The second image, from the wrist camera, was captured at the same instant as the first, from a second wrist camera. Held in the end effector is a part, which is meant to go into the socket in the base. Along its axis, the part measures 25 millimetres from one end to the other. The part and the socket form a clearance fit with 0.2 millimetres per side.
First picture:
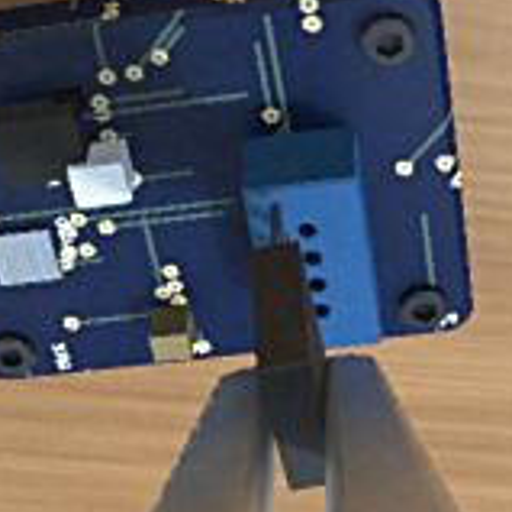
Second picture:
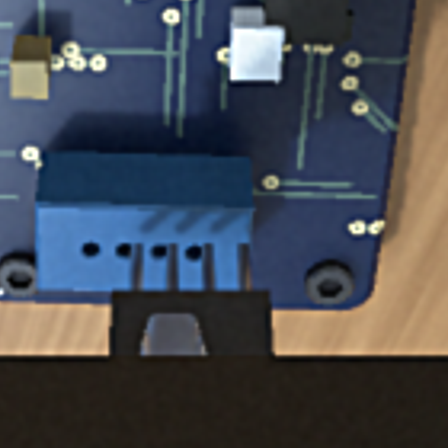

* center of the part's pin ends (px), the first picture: (286, 250)
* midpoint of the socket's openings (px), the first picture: (314, 272)
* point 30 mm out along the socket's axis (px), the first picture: (316, 491)
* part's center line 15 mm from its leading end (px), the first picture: (293, 351)
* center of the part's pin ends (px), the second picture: (190, 248)
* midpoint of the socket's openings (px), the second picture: (142, 252)
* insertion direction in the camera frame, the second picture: [0.00, -0.62, 0.78]
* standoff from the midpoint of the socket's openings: 1.9 mm
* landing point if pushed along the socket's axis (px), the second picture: (190, 236)
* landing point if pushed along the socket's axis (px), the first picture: (286, 238)

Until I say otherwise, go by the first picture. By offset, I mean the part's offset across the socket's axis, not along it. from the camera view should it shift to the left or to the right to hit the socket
to the right

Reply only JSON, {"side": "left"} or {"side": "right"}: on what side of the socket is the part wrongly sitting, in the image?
{"side": "left"}

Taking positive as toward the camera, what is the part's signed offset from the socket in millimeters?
+4.3 mm

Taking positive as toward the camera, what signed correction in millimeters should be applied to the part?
-4.3 mm

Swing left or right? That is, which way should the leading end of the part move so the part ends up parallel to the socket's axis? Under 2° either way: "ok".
right

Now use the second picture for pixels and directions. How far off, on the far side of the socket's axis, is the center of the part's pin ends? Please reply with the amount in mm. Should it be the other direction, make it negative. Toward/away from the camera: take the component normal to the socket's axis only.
-2.0

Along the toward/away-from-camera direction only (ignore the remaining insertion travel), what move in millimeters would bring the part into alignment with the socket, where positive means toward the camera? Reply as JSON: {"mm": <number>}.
{"mm": -2.0}
